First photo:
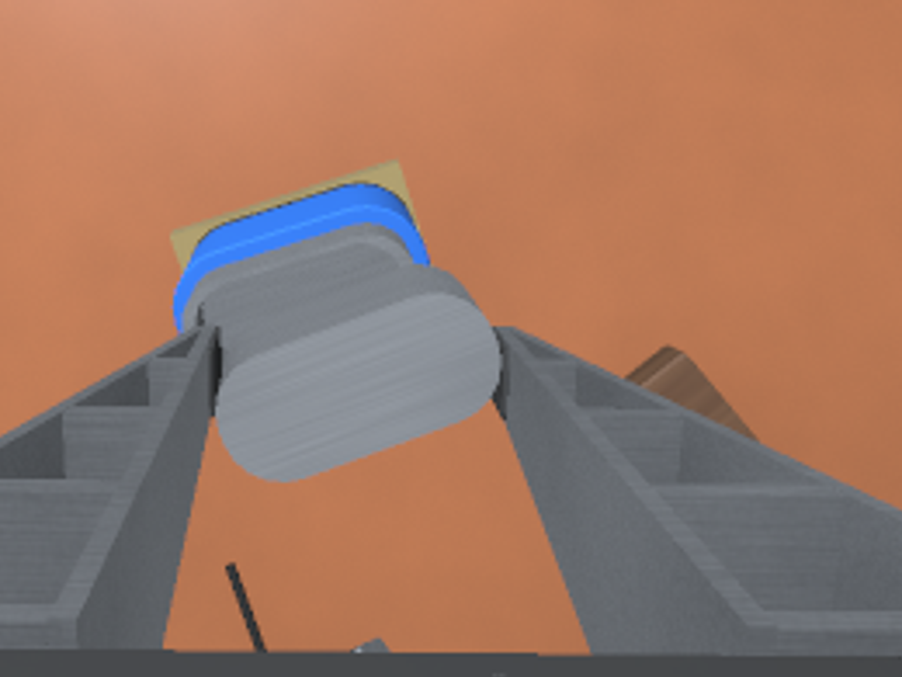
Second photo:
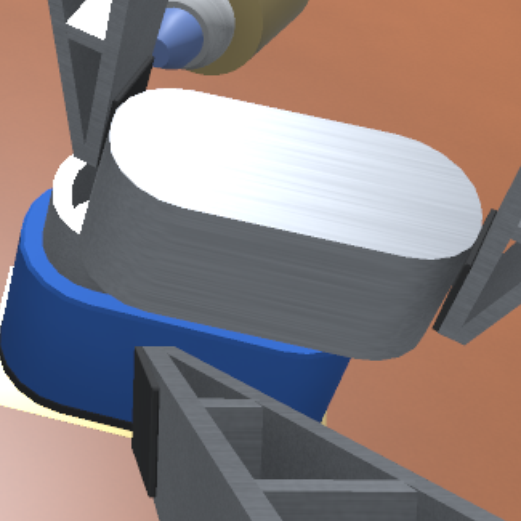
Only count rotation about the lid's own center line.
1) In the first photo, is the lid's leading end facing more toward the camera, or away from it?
Away
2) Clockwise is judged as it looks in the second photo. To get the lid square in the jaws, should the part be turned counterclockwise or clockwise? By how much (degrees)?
21° clockwise
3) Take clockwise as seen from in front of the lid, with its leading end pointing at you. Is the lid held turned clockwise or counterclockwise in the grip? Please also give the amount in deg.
21° clockwise
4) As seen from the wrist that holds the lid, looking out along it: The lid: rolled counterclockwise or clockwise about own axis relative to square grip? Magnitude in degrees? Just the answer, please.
21° counterclockwise
